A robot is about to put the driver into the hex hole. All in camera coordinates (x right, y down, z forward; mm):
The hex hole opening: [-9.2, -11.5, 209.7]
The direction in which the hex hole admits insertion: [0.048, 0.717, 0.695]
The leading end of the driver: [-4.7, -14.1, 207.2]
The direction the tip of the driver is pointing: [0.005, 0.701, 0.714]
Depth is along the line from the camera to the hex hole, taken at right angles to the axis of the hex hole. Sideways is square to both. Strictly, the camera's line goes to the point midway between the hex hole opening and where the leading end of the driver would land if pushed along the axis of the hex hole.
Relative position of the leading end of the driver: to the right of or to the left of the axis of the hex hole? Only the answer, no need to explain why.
Right

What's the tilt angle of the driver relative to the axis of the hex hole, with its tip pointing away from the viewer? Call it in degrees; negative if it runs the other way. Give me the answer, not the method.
2

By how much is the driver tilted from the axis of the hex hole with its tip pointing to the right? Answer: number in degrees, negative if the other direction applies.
-2
